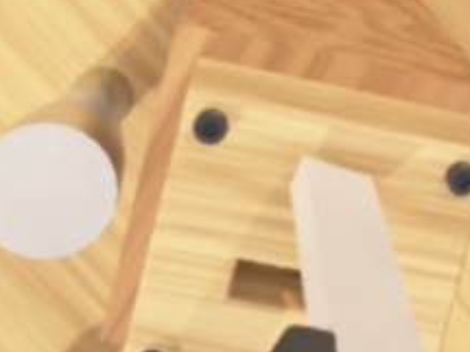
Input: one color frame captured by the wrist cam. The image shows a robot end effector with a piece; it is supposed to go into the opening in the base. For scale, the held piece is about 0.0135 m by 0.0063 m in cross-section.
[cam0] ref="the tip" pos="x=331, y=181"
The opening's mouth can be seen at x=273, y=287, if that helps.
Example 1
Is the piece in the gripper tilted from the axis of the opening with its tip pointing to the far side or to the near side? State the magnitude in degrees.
Near side, 7°
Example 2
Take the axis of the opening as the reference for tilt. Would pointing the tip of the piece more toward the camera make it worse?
Yes
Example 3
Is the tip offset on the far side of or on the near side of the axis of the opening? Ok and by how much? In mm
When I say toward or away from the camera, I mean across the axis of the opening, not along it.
Near side, 20.3 mm
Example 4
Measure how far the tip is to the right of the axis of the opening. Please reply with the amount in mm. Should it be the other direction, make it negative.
12.1
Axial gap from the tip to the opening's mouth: 2.7 mm
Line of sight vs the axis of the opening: 29°
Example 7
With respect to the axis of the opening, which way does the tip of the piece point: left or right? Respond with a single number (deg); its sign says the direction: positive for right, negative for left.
-2
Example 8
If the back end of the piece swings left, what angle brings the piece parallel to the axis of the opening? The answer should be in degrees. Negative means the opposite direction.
2
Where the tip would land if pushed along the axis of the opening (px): x=330, y=175
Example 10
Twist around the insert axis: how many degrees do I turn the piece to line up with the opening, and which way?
7°, counterclockwise
